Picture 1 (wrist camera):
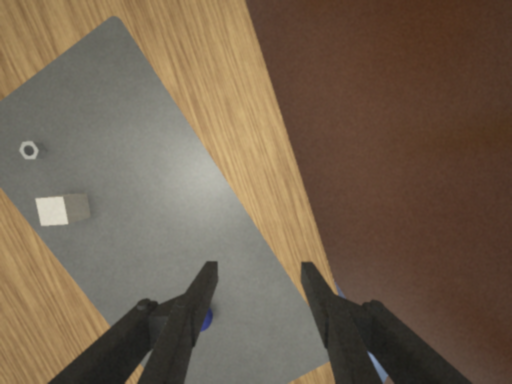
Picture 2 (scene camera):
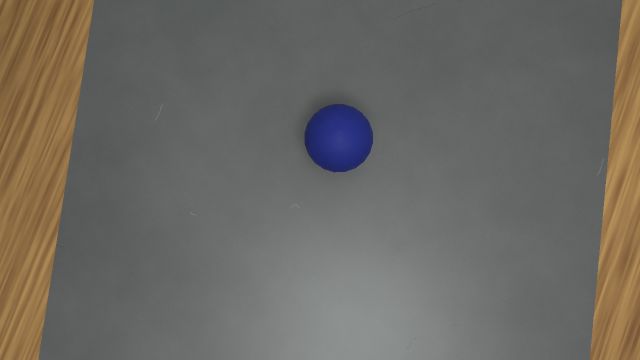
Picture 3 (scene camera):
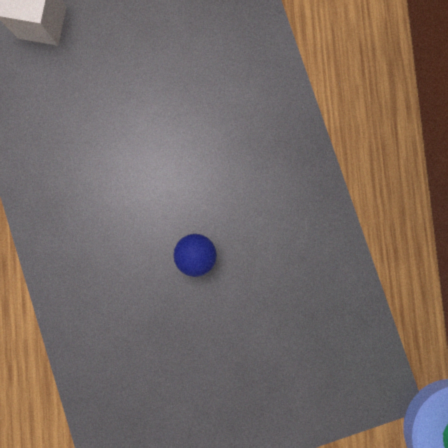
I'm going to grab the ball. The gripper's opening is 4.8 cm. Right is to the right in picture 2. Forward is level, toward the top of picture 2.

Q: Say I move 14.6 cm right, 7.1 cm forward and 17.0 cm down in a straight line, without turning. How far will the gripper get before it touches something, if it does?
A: All the way
